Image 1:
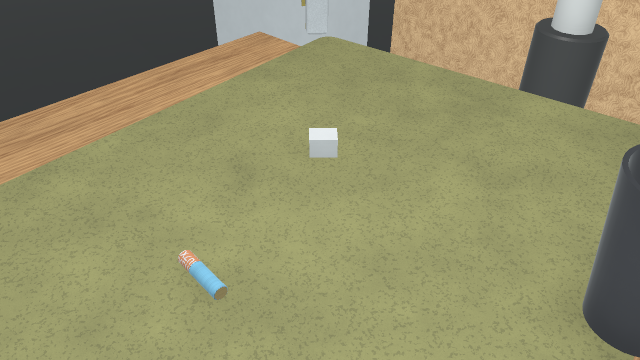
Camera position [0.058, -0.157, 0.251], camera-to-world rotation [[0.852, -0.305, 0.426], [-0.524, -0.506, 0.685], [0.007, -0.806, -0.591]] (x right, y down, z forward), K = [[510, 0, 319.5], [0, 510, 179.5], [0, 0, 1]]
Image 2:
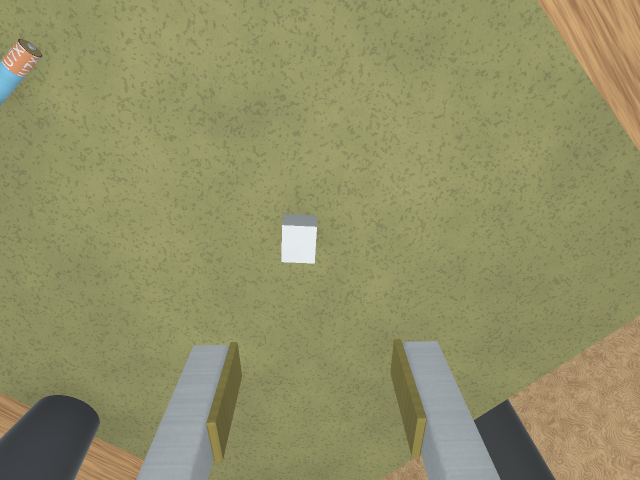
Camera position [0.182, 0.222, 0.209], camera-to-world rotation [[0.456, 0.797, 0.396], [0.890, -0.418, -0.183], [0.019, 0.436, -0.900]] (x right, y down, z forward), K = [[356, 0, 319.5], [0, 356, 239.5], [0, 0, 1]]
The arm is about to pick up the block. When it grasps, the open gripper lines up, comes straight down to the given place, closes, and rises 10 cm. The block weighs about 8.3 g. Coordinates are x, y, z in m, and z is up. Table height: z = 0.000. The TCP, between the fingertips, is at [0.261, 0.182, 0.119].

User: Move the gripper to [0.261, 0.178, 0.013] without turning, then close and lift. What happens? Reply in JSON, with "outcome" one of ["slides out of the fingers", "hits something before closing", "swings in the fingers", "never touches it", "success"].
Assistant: {"outcome": "success"}

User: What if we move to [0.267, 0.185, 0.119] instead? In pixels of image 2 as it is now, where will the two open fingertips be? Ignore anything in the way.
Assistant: [257, 367] and [407, 364]

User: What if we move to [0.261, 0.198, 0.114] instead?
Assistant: [284, 331] and [433, 329]

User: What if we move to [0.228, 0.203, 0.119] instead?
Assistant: [238, 256] and [415, 254]

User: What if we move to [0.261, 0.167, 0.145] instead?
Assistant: [178, 447] and [361, 443]

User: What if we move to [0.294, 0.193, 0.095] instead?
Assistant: [314, 360] and [433, 358]

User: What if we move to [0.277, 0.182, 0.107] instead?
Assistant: [268, 364] and [401, 362]

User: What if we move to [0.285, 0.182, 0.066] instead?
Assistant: [286, 313] and [388, 311]

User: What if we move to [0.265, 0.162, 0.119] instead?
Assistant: [198, 386] and [343, 383]
